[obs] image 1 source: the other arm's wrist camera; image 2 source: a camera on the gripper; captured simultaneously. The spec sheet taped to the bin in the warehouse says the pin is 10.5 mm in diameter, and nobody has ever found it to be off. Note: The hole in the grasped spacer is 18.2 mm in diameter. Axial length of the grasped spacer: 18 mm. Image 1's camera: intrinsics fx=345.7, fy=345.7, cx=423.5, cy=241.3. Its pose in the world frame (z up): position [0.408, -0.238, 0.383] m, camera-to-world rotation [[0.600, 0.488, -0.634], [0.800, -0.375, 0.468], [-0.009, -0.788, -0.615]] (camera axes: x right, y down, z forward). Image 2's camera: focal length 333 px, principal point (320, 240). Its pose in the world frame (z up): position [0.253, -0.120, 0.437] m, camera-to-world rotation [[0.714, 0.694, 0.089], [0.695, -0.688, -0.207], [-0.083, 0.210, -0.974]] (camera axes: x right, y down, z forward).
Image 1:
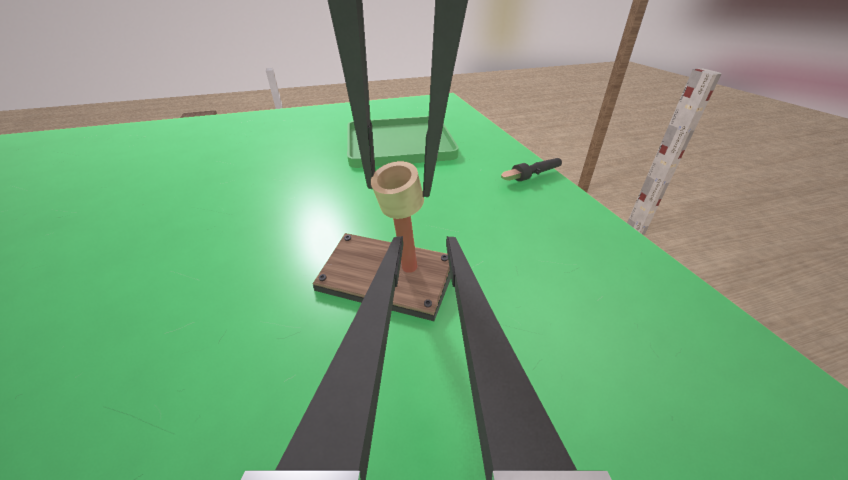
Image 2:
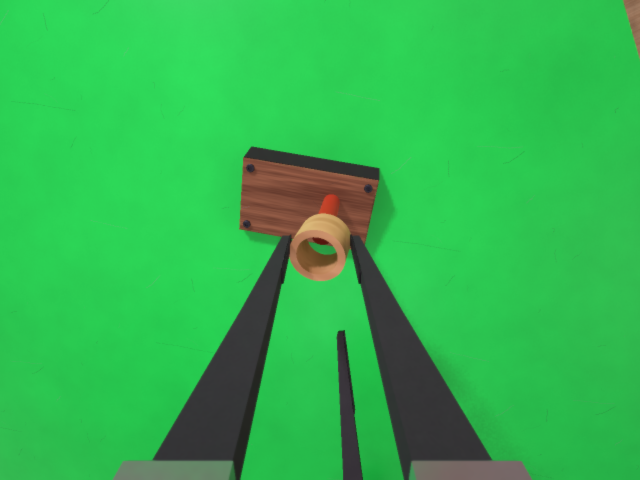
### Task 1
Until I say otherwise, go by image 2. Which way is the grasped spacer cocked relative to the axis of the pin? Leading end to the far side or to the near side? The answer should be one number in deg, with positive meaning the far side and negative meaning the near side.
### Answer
-5
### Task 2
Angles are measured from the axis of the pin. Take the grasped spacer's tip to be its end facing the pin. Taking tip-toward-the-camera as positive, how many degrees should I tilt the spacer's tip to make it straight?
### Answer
-5 degrees
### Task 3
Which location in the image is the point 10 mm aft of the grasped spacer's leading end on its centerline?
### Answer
(320, 247)
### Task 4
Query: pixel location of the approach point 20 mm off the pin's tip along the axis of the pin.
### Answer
(317, 252)
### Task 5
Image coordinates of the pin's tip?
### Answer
(322, 234)
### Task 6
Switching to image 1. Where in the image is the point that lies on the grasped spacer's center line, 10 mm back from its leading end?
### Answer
(398, 189)
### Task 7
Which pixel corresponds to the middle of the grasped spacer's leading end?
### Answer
(402, 202)
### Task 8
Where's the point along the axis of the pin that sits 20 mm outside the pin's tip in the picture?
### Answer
(395, 174)
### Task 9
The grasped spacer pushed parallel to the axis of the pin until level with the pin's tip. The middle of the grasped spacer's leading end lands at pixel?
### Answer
(402, 204)
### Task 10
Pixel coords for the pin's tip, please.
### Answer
(399, 203)
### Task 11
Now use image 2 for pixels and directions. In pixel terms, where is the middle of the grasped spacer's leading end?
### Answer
(325, 237)
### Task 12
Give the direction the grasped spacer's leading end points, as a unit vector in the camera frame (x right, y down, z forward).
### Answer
[0.22, -0.44, 0.87]
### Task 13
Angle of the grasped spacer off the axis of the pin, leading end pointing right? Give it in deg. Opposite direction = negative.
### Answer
5
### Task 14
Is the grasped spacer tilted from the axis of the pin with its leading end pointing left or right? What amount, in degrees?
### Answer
Right, 5 deg
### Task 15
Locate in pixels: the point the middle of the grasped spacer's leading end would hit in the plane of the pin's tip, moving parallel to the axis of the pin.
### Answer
(325, 236)
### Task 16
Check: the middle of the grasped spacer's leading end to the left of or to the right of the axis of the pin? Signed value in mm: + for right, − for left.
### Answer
1.9
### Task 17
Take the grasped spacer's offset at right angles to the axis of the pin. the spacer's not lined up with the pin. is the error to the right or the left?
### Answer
to the right
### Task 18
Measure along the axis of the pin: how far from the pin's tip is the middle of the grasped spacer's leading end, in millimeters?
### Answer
1.7 mm
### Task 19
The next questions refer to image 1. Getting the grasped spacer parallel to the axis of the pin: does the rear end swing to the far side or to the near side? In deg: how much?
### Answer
Far side, 2 deg
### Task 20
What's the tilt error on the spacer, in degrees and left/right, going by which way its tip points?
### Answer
7° right
